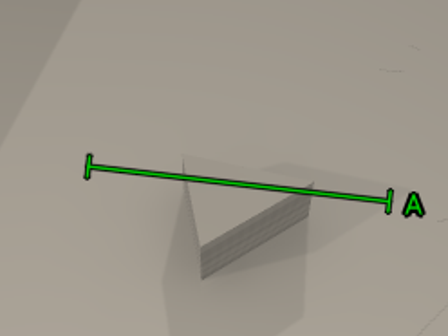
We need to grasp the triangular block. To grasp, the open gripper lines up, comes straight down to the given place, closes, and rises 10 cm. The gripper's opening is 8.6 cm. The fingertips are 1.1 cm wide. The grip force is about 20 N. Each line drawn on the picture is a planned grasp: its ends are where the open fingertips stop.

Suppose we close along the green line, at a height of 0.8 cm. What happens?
It's held firmly, and lifts cleanly.
